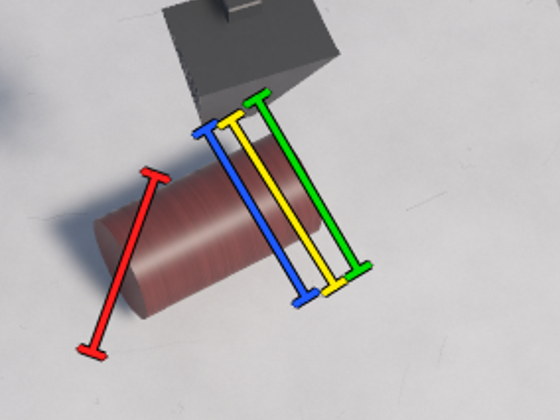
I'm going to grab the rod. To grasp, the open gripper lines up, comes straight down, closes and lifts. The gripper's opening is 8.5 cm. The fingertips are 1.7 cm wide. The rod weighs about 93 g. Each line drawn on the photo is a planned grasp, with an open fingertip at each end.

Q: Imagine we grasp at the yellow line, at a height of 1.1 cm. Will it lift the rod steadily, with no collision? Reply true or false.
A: true
